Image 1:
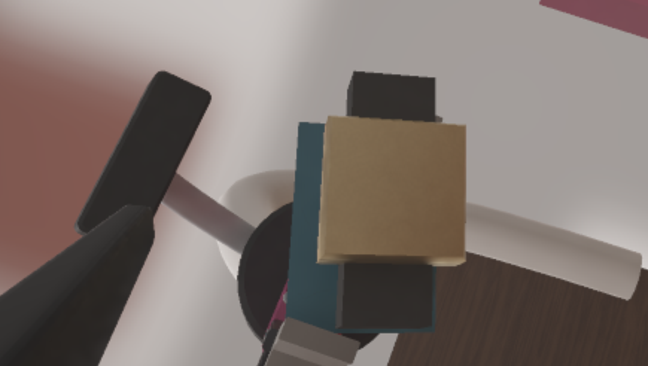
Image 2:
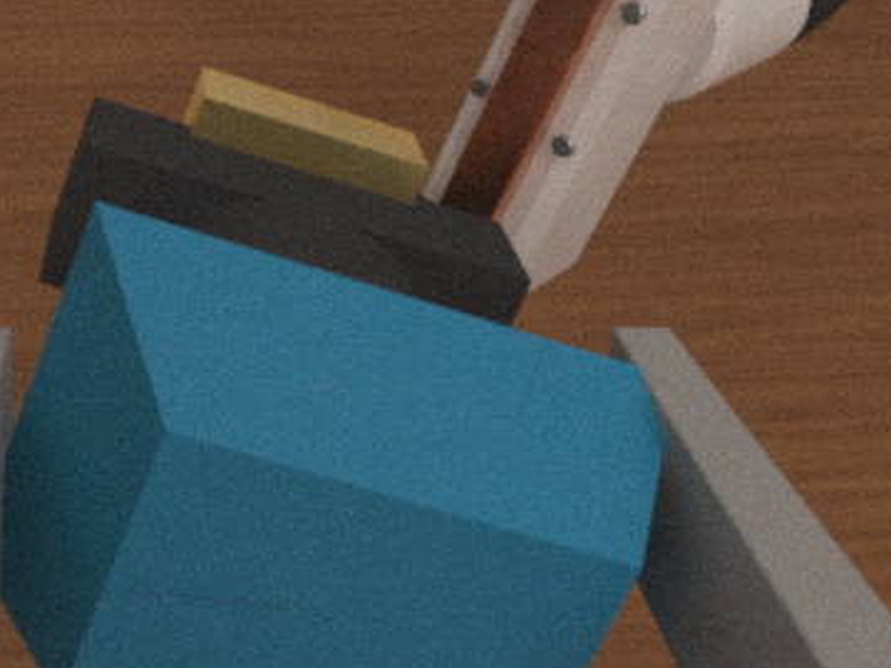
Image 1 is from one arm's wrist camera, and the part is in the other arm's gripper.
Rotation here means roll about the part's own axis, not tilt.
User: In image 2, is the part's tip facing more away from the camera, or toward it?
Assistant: Away

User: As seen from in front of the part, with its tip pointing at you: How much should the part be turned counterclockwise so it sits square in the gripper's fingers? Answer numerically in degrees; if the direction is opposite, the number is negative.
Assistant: -19
